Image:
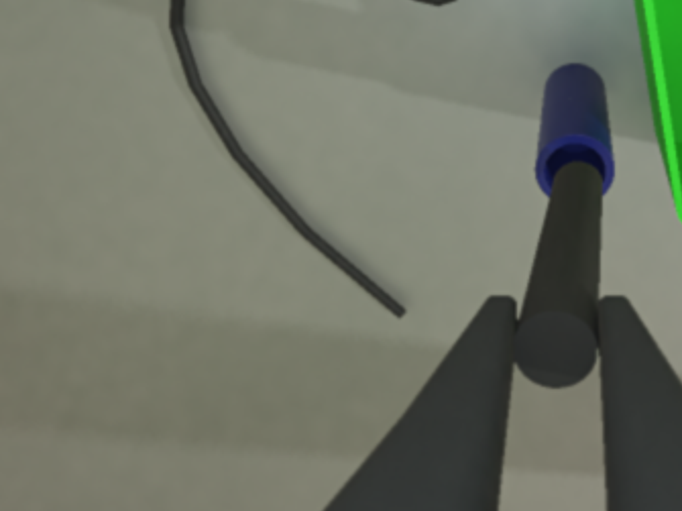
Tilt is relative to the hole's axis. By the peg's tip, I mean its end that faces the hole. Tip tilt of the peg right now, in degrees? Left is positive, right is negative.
-2.7°

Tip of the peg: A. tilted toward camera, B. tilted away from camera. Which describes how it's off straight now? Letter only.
B
